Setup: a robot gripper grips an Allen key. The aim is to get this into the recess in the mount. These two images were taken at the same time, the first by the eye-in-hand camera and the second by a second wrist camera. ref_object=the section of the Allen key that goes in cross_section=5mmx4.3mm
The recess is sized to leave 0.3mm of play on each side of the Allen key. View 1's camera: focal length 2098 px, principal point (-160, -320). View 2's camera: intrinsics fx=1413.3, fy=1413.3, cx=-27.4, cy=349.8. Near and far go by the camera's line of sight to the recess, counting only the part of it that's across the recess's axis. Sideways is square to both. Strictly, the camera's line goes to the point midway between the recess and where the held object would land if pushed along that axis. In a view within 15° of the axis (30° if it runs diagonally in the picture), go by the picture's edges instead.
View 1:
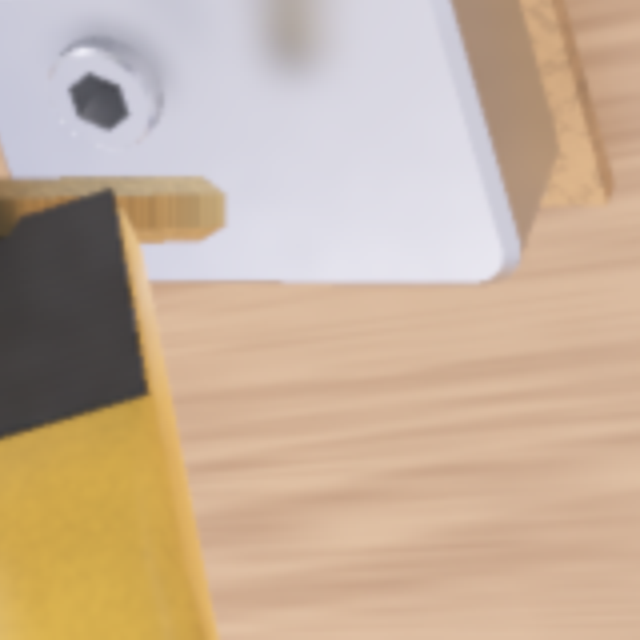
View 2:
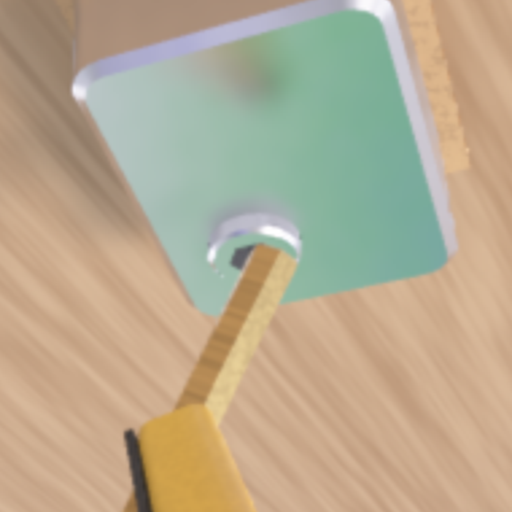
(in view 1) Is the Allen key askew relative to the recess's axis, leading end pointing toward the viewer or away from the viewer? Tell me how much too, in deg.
19° away
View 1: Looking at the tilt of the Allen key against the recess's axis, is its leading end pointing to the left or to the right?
right
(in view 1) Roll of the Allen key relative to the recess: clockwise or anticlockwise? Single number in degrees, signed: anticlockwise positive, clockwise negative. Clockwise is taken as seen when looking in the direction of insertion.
-2
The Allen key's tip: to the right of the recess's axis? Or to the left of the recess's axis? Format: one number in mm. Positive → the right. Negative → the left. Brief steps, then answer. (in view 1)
Leading end at (204, 208), recess at (98, 101)
Gap along the axis ≈ 9.1 mm
Pushed straight in, it lands at (241, 146)
Its miss has a component of 143.3 px to the right
Scale that way ≈ 12.38 px/mm
Offset = 143.3 / 12.38 = 11.6 mm
So: +11.6
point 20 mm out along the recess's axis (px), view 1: (1, 236)
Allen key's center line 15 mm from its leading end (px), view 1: (92, 211)
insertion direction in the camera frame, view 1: [0.48, -0.35, 0.81]
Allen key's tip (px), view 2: (276, 254)
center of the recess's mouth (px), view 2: (254, 258)
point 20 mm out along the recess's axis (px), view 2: (266, 416)
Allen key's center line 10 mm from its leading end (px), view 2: (231, 343)
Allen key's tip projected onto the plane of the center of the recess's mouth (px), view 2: (270, 182)
